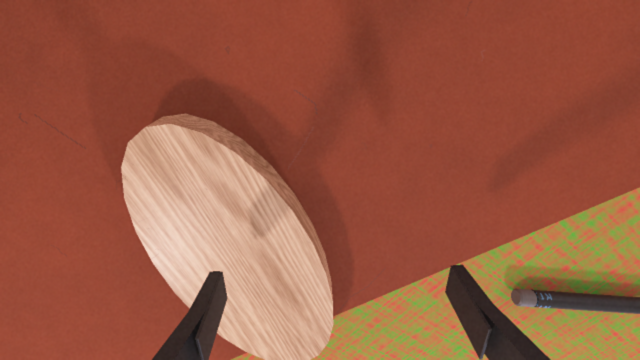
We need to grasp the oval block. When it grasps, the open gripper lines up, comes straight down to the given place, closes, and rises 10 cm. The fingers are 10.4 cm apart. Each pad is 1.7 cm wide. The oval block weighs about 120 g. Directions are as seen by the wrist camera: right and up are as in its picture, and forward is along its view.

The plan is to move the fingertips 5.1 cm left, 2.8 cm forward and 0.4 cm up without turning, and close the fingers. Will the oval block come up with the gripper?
Yes.

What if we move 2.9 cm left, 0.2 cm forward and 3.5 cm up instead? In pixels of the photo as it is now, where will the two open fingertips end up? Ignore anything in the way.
(164, 208) and (384, 203)

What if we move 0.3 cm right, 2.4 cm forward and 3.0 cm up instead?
(244, 214) and (435, 210)

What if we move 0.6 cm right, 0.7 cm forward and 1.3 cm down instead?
(242, 307) and (454, 301)
